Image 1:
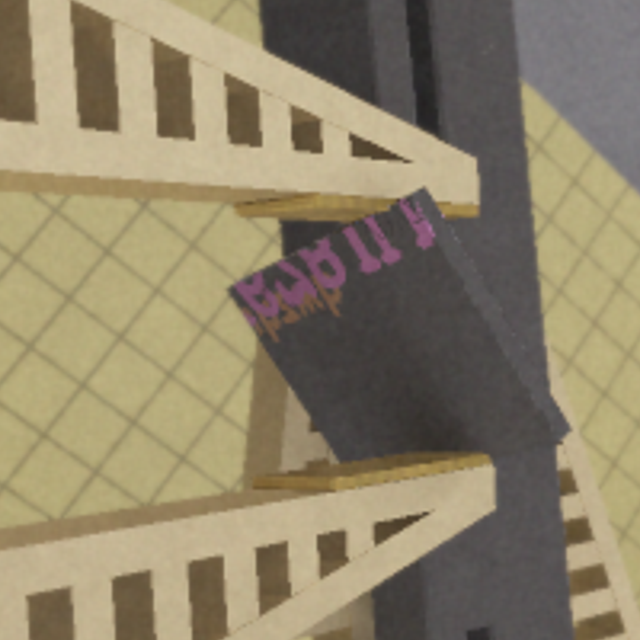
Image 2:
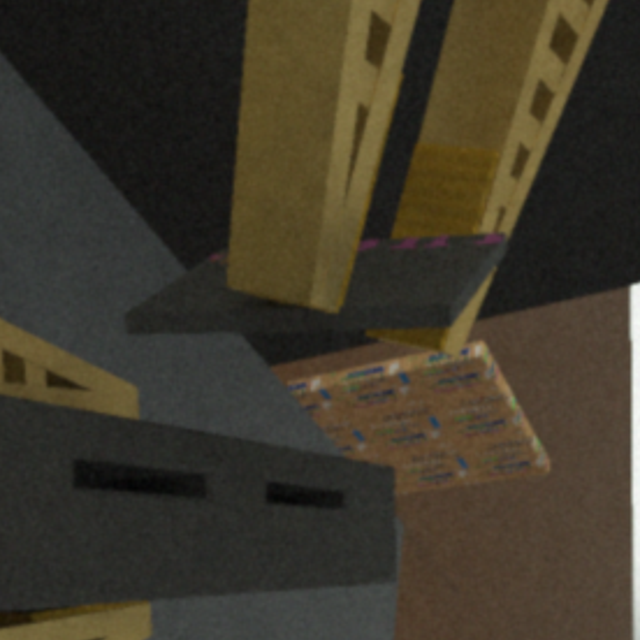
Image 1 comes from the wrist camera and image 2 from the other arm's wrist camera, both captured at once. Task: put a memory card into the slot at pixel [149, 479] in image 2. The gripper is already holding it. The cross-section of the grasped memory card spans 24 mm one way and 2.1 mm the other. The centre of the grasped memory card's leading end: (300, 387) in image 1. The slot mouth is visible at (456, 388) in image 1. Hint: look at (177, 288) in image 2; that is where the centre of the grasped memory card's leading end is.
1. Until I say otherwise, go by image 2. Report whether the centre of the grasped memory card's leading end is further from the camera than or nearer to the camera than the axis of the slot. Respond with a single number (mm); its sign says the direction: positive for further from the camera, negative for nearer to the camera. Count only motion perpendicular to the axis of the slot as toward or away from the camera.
5.1

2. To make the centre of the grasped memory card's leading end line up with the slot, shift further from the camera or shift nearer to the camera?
nearer

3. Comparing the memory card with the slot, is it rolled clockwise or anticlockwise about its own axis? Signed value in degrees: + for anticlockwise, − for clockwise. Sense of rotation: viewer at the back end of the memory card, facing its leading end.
29

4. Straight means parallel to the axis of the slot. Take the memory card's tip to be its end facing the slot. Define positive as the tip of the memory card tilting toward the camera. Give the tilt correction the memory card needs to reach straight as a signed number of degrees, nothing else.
-5

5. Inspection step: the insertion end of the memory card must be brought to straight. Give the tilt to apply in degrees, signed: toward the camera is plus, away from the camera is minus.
-5°

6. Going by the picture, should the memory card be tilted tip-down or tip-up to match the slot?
tip-down

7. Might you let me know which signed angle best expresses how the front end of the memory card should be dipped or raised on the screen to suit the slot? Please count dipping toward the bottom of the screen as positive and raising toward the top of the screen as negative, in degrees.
+6°

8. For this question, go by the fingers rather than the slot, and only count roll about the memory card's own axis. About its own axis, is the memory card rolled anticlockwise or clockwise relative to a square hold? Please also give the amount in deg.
anticlockwise, 28 degrees
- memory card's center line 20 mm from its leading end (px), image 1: (413, 346)
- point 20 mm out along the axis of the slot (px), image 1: (562, 372)
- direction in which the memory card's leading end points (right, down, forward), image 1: [-0.66, 0.17, 0.73]
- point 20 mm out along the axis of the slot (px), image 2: (318, 468)
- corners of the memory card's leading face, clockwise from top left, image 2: (122, 313), (221, 248), (224, 267), (126, 335)
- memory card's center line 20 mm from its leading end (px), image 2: (358, 280)
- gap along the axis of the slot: 3.3 mm
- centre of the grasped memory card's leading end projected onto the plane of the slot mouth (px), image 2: (151, 293)
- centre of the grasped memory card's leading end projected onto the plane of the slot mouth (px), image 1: (285, 390)
